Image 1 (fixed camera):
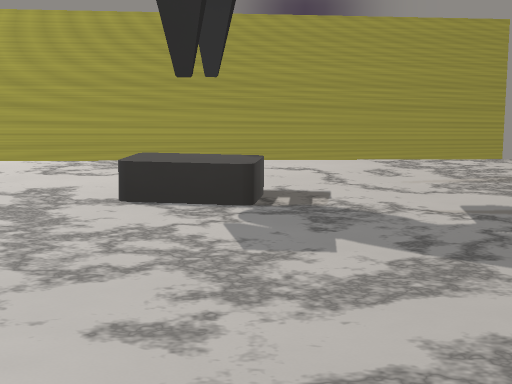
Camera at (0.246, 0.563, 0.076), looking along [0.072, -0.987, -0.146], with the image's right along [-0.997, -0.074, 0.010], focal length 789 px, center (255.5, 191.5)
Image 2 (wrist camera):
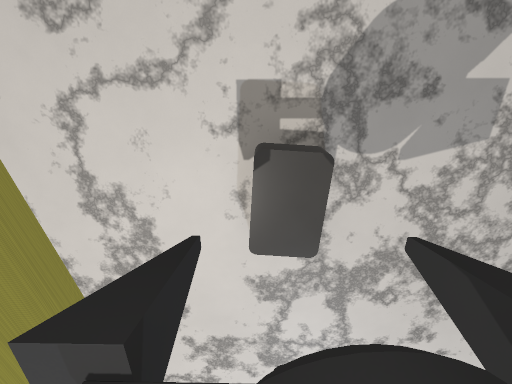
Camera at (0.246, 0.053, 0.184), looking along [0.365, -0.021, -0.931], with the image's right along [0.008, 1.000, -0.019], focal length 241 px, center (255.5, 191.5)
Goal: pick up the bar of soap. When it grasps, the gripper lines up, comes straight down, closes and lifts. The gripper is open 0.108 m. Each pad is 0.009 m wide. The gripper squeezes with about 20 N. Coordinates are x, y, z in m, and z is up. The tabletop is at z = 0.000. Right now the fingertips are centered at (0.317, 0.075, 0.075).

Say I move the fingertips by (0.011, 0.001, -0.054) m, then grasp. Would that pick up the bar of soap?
Yes

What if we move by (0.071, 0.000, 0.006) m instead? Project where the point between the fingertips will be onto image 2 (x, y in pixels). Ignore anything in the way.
(296, 346)

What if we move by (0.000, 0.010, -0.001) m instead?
(320, 240)
